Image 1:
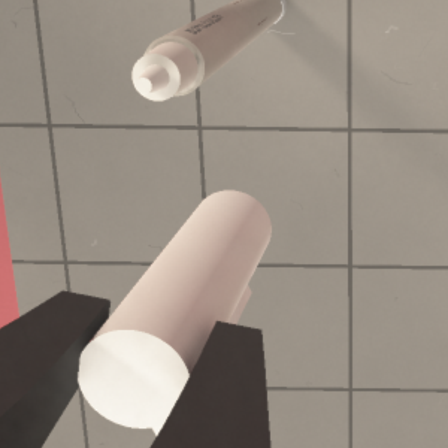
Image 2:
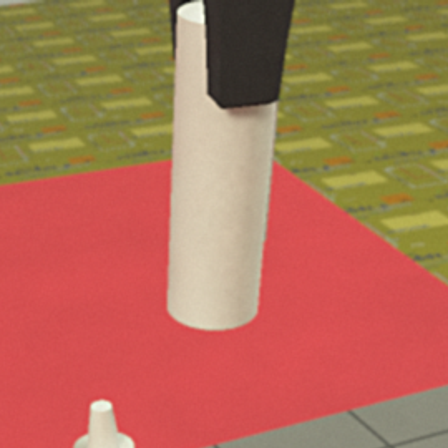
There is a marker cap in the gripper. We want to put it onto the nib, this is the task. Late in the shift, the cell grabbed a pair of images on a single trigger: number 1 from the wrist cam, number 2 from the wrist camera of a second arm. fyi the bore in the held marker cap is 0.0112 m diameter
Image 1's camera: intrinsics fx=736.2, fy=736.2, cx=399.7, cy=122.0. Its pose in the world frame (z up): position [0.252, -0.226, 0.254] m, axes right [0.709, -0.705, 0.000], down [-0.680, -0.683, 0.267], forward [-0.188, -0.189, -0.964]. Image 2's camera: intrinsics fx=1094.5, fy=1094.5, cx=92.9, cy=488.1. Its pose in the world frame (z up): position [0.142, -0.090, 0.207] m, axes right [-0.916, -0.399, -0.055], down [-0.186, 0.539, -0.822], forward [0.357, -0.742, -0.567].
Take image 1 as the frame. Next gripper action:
Swing the marker cap's rear end 3.3° right, pivoting on its leading end. Move the marker cap 15 mm left and 25 mm up in the image. Then push it straight on.
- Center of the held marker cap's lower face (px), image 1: (233, 226)
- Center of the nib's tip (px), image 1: (143, 85)
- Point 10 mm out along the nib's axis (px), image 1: (122, 99)
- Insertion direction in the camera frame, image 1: [0.00, -0.27, 0.96]
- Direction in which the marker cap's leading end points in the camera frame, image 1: [0.06, -0.29, 0.96]
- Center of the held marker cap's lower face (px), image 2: (212, 309)
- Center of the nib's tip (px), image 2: (101, 406)
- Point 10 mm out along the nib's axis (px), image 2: (97, 344)
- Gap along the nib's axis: 3 mm
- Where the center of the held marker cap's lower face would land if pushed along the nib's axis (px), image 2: (211, 327)
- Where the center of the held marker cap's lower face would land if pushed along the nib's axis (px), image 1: (237, 219)
